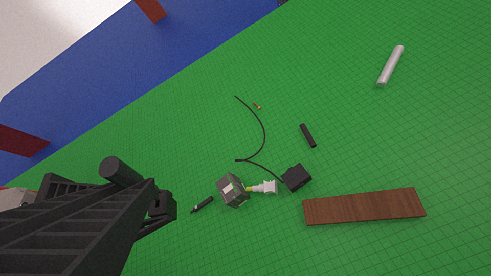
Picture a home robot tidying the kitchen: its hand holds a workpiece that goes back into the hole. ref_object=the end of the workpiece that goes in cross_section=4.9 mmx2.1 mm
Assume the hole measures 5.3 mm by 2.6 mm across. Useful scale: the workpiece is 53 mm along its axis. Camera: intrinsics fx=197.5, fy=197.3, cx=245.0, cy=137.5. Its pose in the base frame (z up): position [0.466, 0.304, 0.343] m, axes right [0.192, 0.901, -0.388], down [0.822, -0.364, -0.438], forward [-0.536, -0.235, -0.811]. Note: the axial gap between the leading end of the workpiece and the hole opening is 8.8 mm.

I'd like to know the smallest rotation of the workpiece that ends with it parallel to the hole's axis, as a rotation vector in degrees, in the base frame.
[-2, -2, 1]
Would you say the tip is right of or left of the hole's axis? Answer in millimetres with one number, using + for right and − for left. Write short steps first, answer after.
Tip at (157, 197), hole at (157, 203)
Gap along the axis ≈ 8.8 mm
Pushed straight in, it lands at (161, 200)
Its miss has a component of 3.8 px right
Scale that way ≈ 1.42 px/mm
Offset = 3.8 / 1.42 = 2.7 mm
So: 2.7
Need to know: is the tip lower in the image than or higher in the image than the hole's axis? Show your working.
Tip at (157, 197), hole at (157, 203)
Gap along the axis ≈ 8.8 mm
Pushed straight in, it lands at (161, 200)
Its miss has a component of 2.7 px up in the image
Scale that way ≈ 1.47 px/mm
Offset = 2.7 / 1.47 = 1.8 mm
So: higher
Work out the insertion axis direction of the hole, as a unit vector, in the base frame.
[0.00, -0.40, -0.92]
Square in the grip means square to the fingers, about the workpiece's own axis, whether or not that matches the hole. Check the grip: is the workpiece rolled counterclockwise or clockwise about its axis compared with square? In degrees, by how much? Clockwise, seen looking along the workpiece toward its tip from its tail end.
Can't tell exactly from this view: probably between 9° counterclockwise and 43° counterclockwise. I'd look again from closer, or from another side.
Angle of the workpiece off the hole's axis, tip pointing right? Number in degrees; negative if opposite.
2
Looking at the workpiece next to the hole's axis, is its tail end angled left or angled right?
left
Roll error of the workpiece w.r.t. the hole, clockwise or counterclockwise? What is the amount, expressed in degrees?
Can't tell exactly from this view: probably between 25° clockwise and 9° counterclockwise. A closer look or another angle would help.
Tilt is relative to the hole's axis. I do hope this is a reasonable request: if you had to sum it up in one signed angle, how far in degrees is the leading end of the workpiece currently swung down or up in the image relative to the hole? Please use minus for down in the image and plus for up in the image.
+2°
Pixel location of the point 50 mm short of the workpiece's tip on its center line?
(112, 168)
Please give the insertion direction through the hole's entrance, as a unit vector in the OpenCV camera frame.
[-0.01, 0.55, 0.84]
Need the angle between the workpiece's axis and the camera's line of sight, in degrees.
28°
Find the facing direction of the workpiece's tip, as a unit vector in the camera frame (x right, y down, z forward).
[0.03, 0.52, 0.86]
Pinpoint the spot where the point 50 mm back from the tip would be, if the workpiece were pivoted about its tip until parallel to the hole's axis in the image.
(117, 164)
